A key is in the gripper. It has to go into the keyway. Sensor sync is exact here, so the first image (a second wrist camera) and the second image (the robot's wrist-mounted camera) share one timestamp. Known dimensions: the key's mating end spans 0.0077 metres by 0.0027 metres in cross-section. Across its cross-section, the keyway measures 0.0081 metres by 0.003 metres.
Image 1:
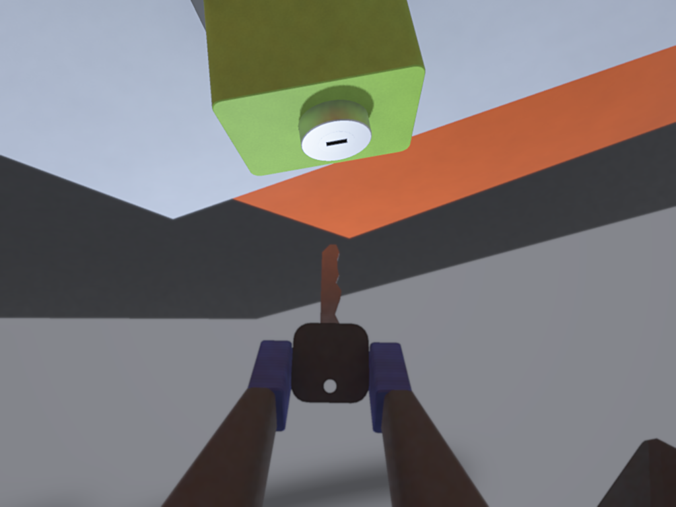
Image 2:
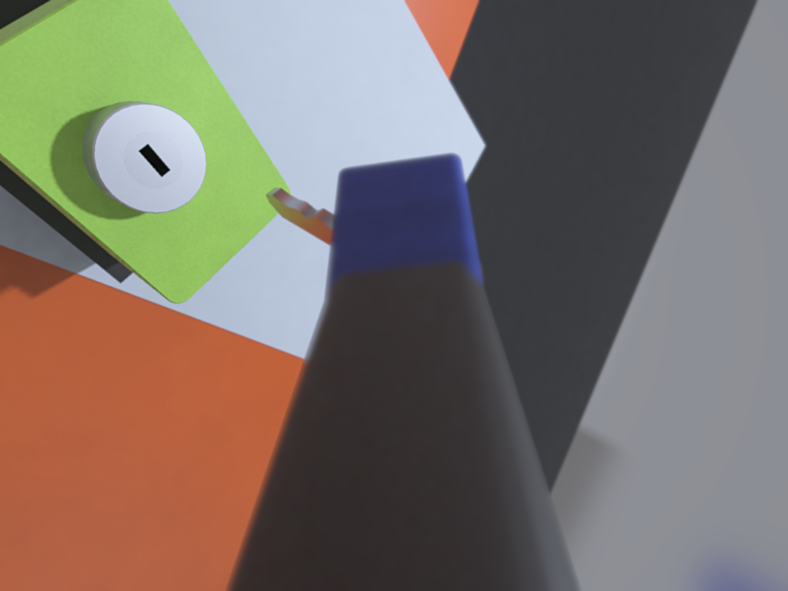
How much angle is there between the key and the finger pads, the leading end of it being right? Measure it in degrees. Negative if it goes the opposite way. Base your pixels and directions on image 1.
0

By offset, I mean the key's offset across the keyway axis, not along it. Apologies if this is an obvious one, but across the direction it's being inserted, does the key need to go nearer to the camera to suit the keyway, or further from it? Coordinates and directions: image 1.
nearer

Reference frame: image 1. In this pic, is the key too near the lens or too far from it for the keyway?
Too far

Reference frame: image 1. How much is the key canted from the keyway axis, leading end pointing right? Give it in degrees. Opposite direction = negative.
10

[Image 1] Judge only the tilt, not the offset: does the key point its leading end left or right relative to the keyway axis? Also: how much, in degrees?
10° right

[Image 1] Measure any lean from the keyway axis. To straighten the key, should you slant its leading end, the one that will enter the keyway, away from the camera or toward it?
toward

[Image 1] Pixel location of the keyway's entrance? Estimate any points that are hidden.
(336, 142)

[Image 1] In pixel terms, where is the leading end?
(333, 245)

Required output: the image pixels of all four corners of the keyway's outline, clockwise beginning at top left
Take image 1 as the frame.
(325, 142), (347, 138), (347, 142), (326, 146)

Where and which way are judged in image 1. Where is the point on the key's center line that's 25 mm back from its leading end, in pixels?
(331, 314)

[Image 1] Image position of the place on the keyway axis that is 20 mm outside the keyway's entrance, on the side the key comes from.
(345, 190)

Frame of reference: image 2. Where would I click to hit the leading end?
(272, 195)

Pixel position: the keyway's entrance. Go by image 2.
(154, 160)

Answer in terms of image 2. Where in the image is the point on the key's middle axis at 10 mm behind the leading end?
(301, 211)

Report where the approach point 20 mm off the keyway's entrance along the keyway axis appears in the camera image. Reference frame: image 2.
(189, 172)

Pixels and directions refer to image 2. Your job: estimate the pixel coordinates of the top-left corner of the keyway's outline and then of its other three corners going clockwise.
(138, 150), (147, 143), (170, 170), (161, 177)

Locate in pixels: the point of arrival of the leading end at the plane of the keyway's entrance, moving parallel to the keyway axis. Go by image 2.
(194, 169)

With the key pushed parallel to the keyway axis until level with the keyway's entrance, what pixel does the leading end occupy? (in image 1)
(318, 154)
